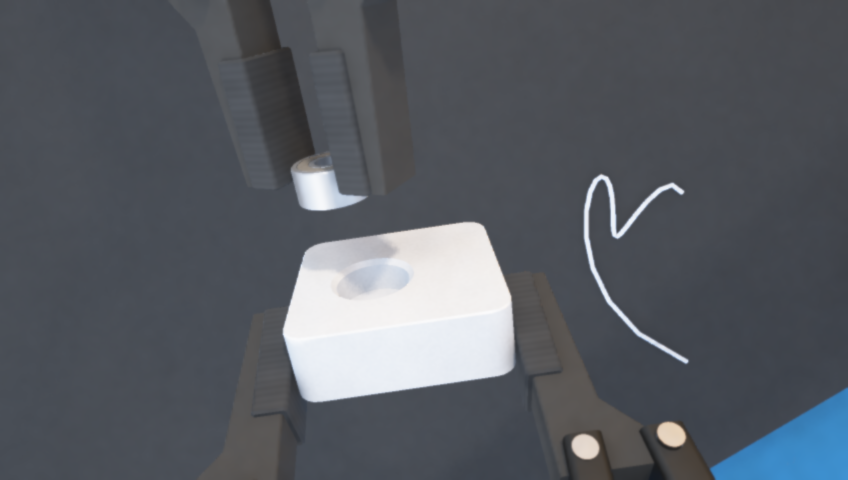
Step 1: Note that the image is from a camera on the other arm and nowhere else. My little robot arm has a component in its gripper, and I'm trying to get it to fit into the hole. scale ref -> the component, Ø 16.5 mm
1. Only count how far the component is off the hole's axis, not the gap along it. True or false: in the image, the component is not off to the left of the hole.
False

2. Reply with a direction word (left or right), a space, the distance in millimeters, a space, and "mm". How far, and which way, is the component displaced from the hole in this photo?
left 4.2 mm

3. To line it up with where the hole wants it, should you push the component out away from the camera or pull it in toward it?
Pull in

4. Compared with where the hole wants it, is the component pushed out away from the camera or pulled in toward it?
Pushed out
